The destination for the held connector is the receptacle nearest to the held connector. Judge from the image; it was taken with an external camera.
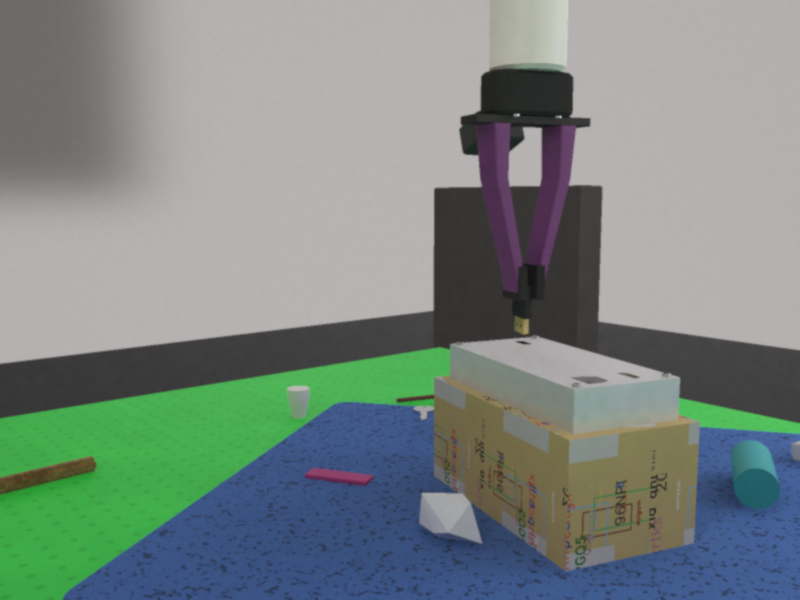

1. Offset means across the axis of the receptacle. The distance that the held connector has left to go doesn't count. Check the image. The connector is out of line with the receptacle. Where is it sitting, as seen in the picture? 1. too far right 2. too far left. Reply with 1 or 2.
2

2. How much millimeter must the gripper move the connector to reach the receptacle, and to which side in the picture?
1.5 mm to the right

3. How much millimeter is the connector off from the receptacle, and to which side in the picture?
1.5 mm to the left

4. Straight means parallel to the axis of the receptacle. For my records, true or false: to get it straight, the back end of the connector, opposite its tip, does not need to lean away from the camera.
False
